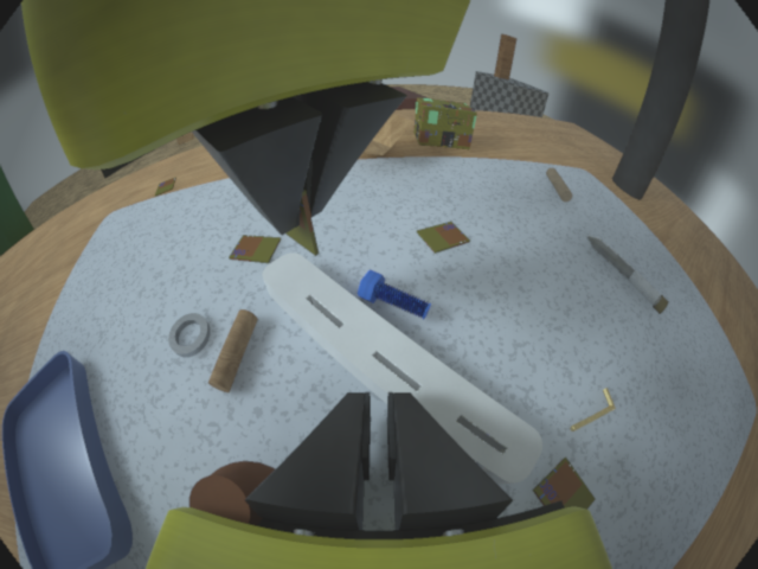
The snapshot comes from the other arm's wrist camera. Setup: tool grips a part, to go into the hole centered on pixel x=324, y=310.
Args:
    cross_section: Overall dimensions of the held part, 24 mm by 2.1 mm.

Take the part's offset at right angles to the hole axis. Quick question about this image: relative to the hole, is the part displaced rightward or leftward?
It's displaced leftward.
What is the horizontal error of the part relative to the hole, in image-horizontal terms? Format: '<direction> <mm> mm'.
left 4.6 mm
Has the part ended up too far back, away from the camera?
Yes
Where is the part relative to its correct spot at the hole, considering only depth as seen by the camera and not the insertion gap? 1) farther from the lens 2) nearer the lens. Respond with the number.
1
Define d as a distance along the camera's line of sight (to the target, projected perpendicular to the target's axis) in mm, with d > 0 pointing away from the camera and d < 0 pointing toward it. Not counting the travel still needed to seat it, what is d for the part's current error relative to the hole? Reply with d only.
15.8
